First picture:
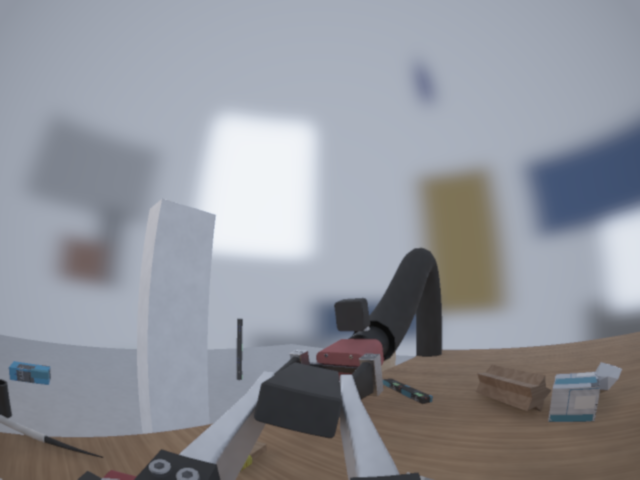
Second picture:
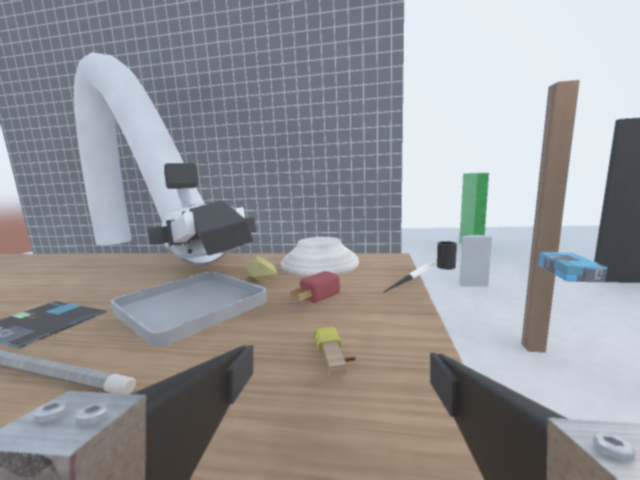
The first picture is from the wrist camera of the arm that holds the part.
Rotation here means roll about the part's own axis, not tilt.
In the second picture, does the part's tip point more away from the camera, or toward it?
Toward
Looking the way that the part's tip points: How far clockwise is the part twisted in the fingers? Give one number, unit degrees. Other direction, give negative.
11
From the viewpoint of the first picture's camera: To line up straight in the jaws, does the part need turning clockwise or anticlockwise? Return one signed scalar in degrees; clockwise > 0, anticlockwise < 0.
-11
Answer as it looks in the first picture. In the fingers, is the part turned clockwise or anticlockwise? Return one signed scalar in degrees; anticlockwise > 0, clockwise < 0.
-11
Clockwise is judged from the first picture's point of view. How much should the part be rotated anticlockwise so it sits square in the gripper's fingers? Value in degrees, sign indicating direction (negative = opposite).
11
